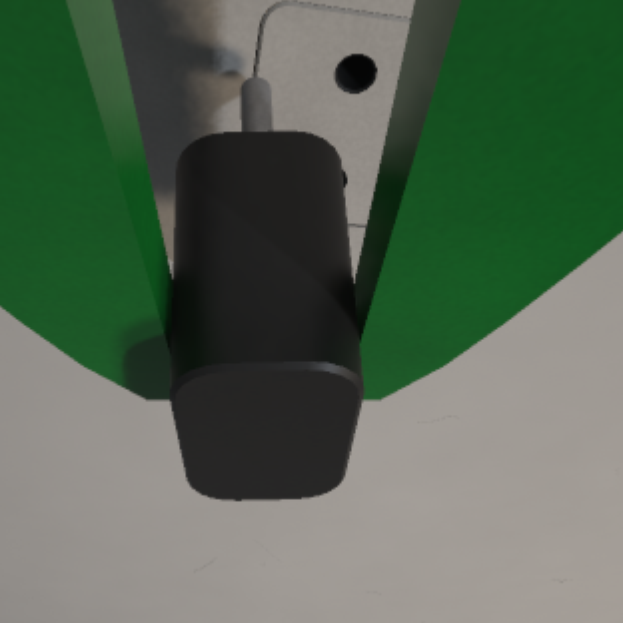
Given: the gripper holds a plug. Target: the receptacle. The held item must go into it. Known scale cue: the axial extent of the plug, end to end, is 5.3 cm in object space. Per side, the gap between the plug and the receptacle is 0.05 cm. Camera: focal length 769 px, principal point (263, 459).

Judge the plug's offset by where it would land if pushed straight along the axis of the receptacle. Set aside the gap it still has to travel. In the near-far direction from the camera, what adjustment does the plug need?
Move it farther from the camera.
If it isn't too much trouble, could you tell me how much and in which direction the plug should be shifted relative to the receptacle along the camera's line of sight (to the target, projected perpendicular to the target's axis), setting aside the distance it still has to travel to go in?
1.0 mm away from the camera
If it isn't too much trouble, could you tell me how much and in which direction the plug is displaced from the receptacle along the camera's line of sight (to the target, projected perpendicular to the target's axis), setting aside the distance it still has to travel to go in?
1.0 mm toward the camera
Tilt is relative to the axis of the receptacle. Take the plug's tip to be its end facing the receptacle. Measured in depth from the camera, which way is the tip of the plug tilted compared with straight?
Toward the camera
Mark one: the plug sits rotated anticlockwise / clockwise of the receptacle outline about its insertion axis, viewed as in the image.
anticlockwise
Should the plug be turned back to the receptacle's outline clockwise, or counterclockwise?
clockwise
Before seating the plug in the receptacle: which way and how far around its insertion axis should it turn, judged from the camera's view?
clockwise 7.7°
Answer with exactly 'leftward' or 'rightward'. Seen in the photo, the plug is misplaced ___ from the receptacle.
leftward
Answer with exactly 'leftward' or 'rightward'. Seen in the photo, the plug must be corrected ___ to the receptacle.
rightward
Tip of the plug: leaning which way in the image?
Left
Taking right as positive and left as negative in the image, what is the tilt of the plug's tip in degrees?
-1.7°
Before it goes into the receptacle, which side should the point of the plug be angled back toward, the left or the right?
It should be angled back toward the right.
